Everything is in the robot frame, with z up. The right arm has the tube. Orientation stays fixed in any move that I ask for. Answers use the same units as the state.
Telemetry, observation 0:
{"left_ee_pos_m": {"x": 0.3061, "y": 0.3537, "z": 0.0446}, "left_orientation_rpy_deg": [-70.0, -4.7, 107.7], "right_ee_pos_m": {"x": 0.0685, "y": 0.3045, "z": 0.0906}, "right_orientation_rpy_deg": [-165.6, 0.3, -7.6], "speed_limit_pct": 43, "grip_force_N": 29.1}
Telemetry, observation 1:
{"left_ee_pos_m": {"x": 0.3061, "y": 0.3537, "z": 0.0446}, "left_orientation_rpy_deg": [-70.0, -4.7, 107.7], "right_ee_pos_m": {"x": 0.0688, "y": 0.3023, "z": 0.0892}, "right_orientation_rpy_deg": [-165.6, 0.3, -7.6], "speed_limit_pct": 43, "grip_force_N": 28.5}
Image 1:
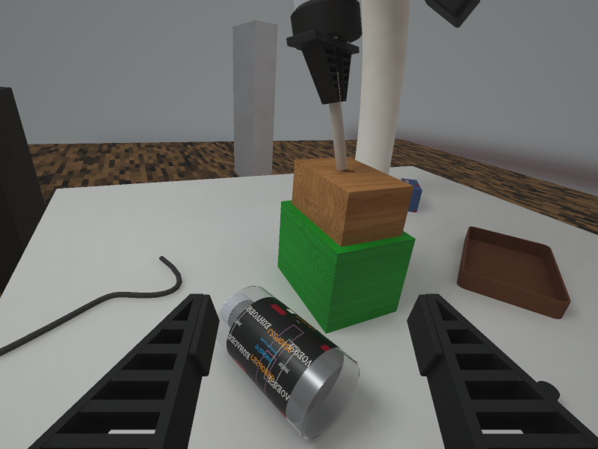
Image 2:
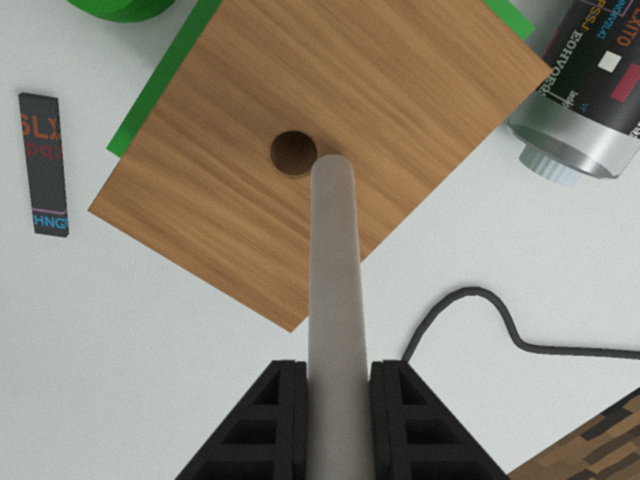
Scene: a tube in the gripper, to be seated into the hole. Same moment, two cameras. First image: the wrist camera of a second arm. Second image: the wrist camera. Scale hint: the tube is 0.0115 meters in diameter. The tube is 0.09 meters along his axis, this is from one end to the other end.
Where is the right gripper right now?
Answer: {"x": 0.0688, "y": 0.3023, "z": 0.0892}
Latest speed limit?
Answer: 43%
